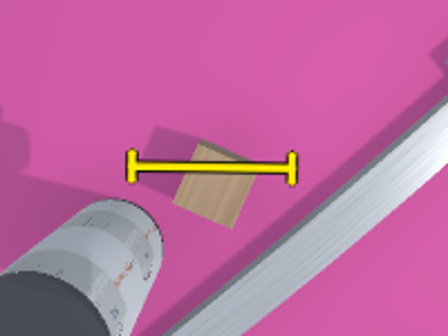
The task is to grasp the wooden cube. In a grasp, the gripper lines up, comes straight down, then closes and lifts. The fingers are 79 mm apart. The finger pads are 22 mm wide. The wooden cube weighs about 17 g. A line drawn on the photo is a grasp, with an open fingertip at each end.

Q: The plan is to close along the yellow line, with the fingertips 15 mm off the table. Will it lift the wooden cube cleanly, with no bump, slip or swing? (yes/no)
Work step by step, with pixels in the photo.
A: Open fingertips: (131, 166) and (292, 168)
Way in: clear.
The fingers overlap it by 15 mm from their tips.
Width at the pads: 34 mm
Once gripped, the pads press on it about 10° from head-on.
Weight: about 17 g
Center of mass: (216, 182), 8 mm horizontally from the middle of where it's gripped
The pads can hold that.
Answer: yes
